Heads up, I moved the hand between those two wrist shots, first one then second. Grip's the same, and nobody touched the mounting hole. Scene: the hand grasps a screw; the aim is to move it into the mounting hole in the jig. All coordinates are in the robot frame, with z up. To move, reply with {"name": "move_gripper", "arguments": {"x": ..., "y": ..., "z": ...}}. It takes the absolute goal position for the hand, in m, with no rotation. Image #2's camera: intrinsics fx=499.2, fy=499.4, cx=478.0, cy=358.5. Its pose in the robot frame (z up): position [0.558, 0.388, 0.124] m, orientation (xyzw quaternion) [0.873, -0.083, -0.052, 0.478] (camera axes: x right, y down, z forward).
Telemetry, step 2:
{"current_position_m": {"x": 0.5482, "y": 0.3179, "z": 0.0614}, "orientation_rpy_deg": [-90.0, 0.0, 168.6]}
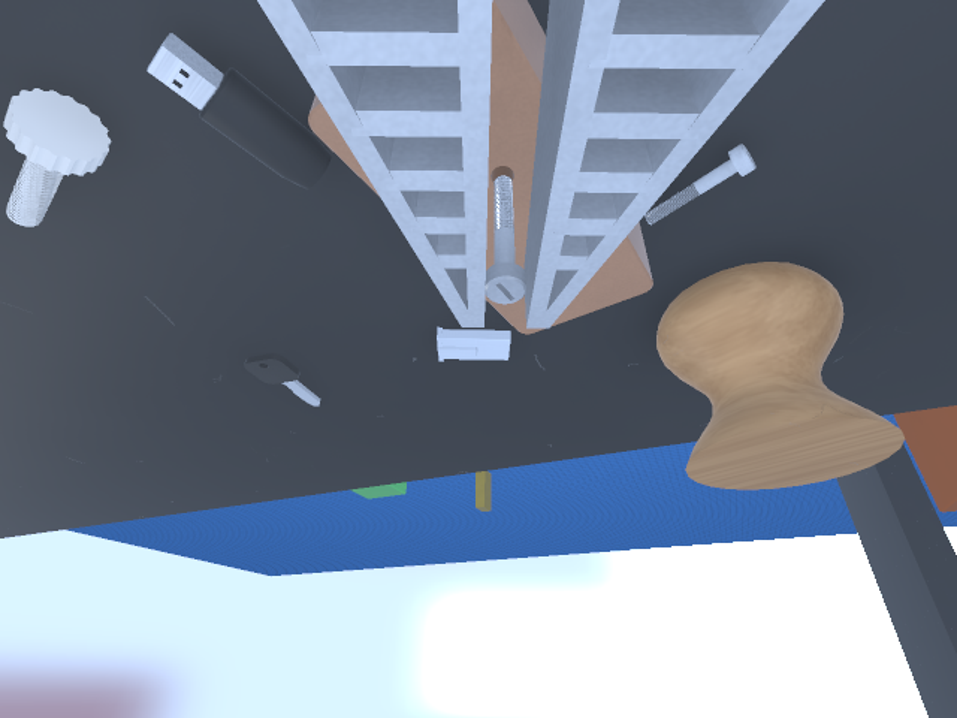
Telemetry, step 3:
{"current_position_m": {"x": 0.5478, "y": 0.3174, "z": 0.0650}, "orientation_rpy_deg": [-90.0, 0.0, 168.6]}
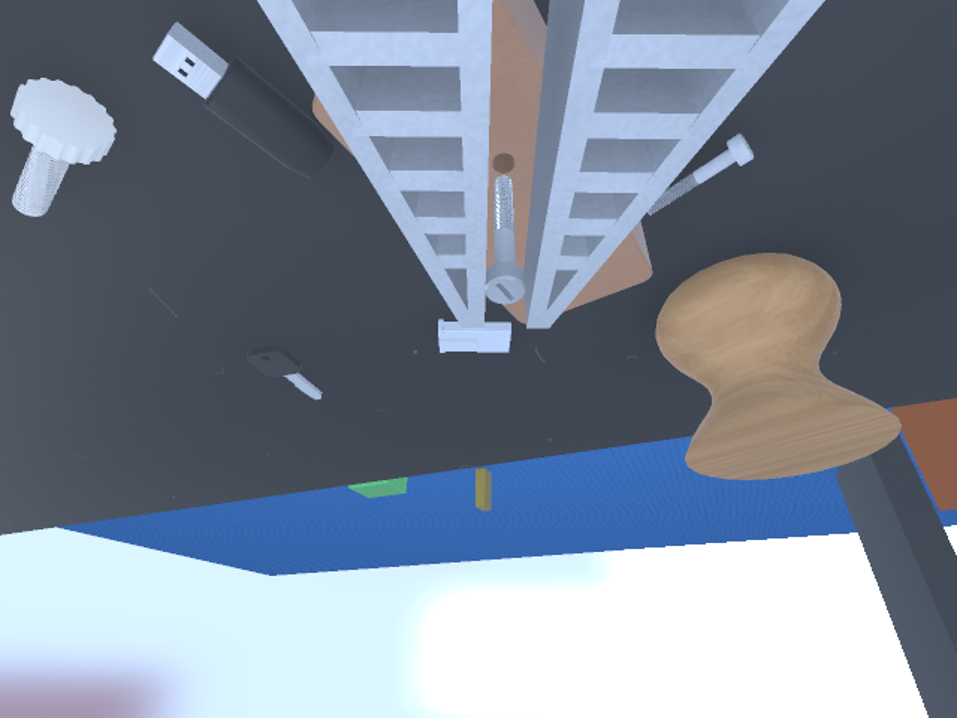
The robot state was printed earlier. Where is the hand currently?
{"x": 0.5478, "y": 0.3174, "z": 0.0650}
